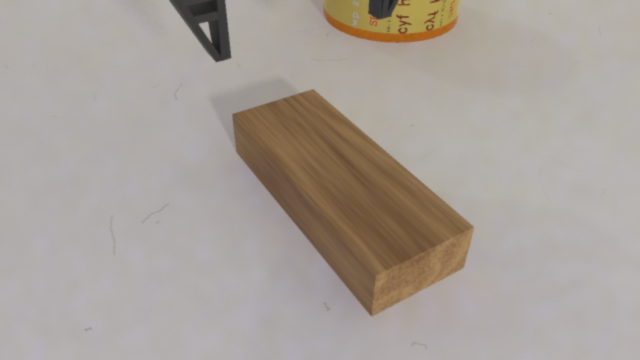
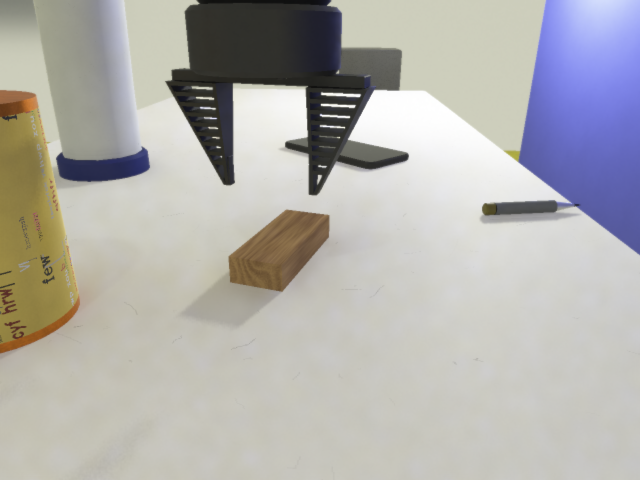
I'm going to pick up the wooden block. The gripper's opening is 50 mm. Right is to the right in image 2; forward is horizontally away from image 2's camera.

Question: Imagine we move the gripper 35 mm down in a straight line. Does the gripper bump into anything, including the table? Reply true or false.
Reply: false
